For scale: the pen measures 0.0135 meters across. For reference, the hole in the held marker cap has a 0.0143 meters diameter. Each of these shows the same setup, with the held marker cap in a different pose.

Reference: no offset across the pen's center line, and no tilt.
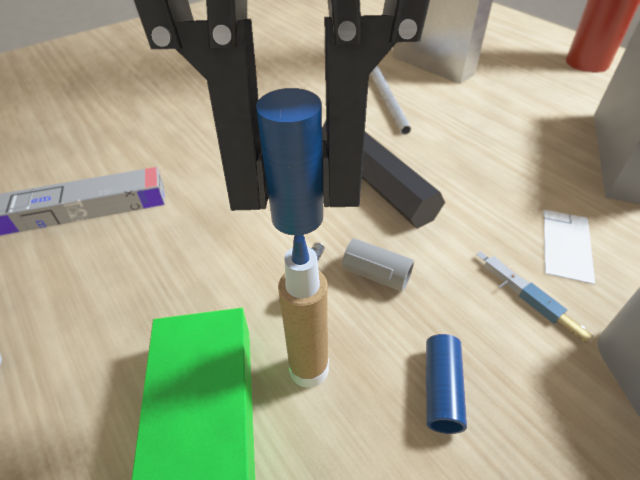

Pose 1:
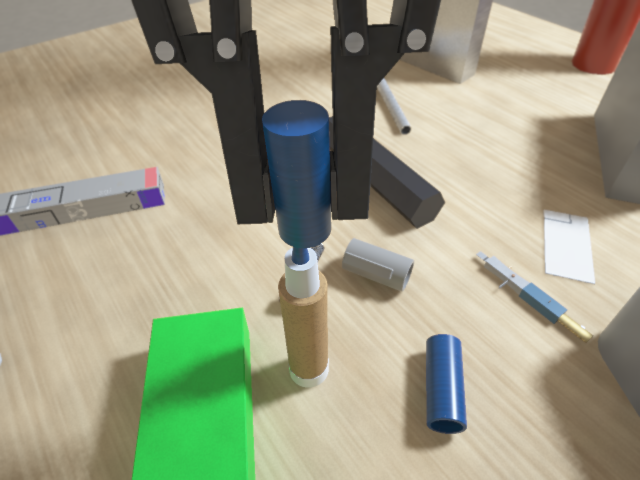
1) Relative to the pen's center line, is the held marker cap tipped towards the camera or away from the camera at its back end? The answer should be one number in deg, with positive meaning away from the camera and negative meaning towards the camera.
0

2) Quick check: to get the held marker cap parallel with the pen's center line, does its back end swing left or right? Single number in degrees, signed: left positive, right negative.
-1

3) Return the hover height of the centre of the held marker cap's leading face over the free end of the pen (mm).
9 mm

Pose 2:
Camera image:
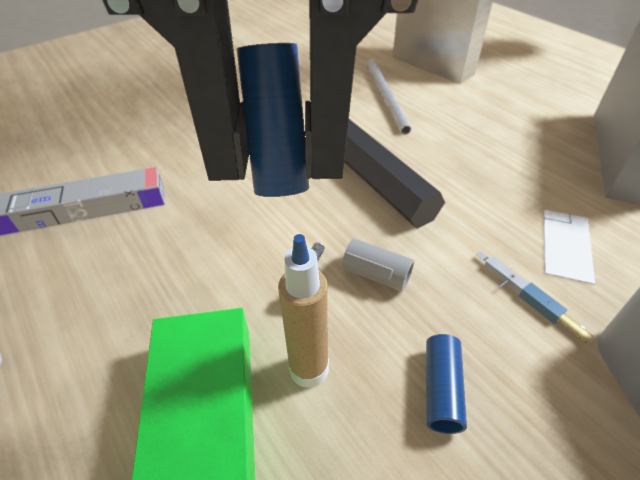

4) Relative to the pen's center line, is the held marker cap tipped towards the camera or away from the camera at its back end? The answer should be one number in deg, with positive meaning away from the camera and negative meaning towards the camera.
29

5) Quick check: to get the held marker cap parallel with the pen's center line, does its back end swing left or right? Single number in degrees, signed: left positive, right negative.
0

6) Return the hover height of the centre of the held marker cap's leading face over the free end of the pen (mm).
22 mm

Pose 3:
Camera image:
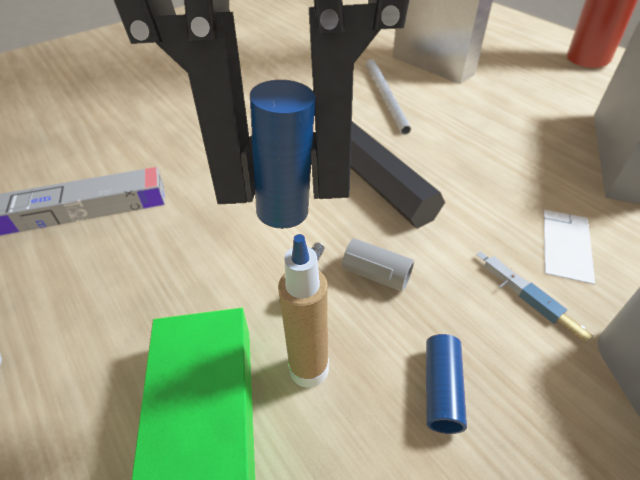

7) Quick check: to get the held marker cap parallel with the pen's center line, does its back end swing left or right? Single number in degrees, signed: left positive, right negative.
5

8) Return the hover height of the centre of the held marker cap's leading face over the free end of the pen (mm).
12 mm

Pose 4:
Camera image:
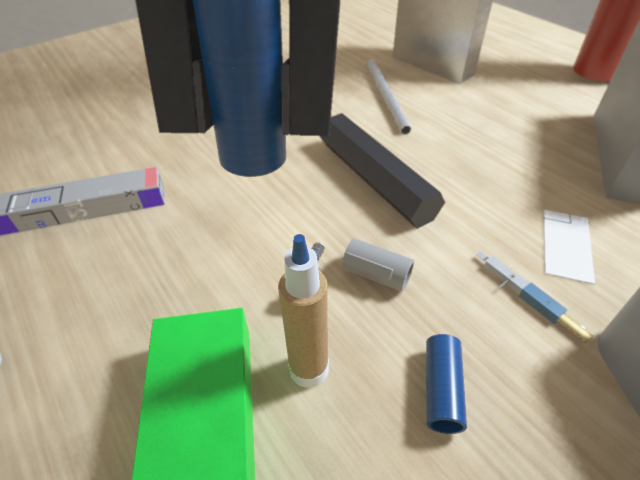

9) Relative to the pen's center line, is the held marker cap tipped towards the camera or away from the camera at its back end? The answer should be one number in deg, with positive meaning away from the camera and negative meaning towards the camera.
2

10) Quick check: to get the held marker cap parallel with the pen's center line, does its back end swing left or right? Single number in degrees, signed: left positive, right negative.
3

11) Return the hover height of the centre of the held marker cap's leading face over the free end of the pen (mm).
44 mm

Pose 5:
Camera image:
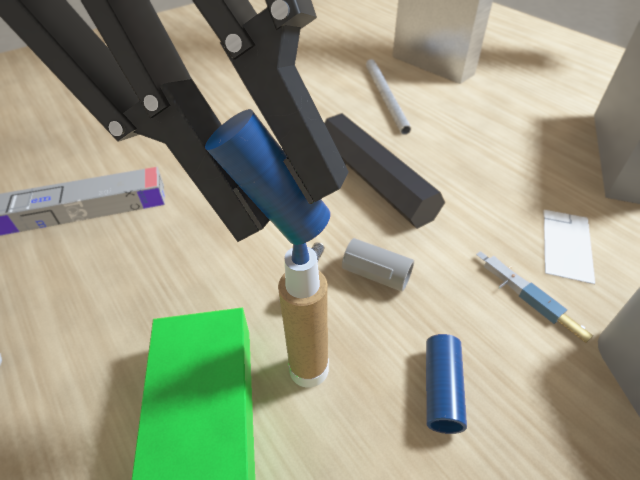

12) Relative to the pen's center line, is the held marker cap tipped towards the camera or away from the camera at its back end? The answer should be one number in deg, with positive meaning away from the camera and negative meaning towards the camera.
9

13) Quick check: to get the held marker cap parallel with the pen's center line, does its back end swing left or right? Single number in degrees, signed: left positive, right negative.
-31

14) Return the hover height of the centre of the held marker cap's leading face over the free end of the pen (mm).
7 mm
